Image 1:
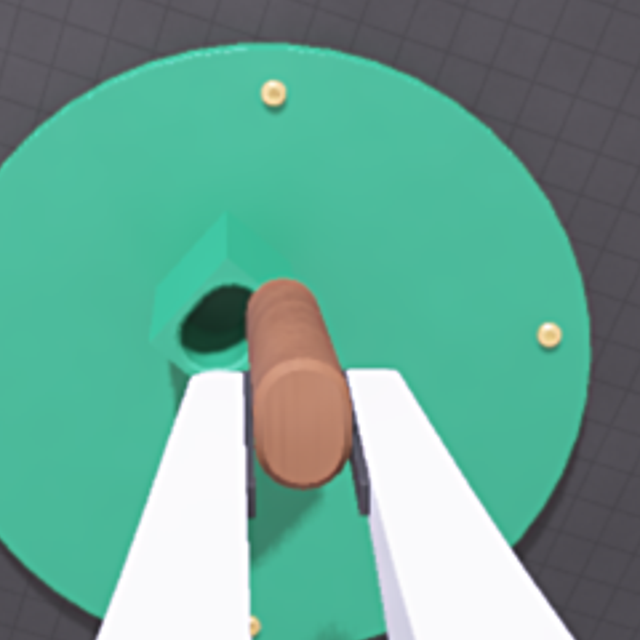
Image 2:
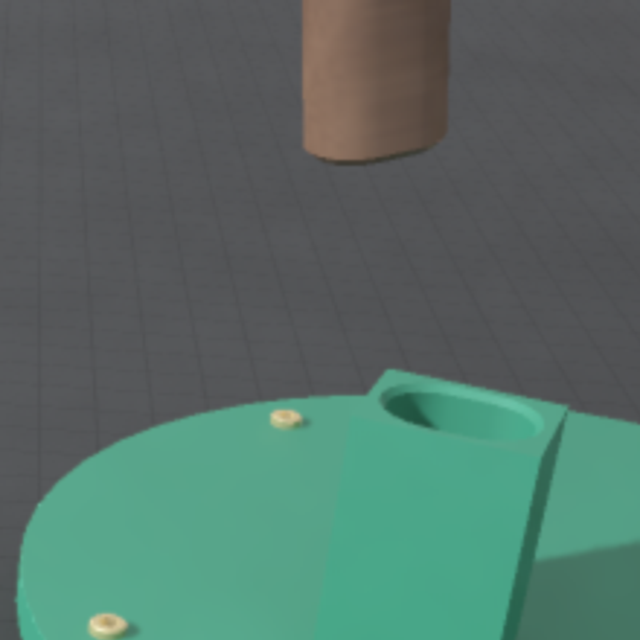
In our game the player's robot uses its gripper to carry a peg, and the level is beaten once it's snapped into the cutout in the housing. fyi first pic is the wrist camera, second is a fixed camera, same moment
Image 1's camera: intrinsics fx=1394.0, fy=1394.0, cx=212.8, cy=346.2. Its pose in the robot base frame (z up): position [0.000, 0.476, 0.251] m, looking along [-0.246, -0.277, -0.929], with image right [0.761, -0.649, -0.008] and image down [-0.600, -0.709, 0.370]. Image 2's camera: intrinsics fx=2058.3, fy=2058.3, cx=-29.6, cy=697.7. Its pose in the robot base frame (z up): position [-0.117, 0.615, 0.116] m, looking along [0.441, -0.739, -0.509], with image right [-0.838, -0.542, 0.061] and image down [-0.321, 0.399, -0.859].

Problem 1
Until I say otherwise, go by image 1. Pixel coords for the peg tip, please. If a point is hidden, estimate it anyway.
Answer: (283, 327)

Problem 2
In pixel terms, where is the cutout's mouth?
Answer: (223, 330)

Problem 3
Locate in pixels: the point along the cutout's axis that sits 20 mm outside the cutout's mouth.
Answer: (223, 376)

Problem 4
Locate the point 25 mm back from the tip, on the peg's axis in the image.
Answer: (290, 364)

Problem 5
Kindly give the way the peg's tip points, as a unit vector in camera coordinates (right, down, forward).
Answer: [0.01, -0.21, 0.98]

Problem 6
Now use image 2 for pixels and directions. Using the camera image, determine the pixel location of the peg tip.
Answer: (375, 147)

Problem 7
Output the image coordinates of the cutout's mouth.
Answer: (461, 411)

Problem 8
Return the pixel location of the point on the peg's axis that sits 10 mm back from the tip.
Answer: (375, 49)

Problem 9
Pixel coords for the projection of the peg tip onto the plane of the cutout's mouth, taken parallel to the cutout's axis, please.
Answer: (336, 385)

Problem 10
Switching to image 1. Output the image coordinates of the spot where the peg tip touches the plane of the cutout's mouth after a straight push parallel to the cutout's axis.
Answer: (277, 270)

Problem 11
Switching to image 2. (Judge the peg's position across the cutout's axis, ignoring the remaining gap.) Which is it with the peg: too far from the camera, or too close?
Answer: Too far from the camera, 2.3 mm.

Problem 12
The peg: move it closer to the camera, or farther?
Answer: Closer

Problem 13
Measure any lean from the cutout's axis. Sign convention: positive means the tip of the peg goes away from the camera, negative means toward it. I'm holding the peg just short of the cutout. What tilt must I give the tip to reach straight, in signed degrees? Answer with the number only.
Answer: -5

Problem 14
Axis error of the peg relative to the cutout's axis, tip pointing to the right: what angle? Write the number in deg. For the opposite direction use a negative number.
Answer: +8

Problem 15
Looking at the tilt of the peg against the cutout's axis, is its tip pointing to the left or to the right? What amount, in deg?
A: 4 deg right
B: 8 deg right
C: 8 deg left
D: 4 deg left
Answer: B

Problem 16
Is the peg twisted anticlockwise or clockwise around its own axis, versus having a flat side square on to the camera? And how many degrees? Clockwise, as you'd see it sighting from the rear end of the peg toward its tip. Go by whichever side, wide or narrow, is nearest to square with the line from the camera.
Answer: 28 deg anticlockwise

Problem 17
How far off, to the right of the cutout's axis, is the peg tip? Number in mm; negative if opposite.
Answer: -13.5

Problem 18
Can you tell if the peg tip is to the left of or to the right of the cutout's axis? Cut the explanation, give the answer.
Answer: left

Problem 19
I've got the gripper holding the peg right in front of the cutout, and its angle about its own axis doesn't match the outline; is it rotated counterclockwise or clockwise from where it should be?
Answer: It's rotated 42° counterclockwise from where it should be.

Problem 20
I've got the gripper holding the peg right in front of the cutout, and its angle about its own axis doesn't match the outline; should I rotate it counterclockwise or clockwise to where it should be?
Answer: Rotate it 42° clockwise.

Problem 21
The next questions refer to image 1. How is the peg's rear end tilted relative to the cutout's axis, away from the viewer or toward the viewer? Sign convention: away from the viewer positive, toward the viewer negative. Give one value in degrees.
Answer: -10
